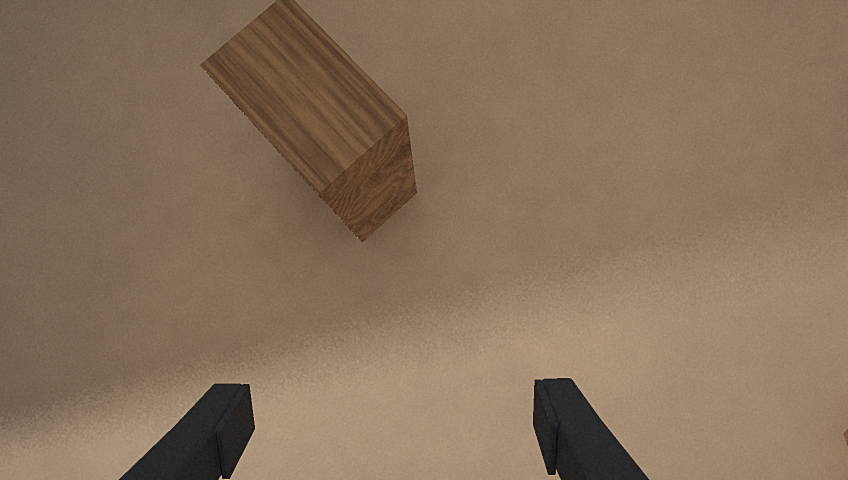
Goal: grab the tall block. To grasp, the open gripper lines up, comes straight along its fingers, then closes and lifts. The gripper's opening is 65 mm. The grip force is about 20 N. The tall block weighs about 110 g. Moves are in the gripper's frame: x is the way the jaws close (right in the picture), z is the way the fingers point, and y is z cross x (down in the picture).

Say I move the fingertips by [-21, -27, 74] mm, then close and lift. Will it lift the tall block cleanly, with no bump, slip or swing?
No.

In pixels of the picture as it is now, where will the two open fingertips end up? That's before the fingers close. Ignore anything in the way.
[251, 217] and [436, 213]

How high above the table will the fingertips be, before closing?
62 mm
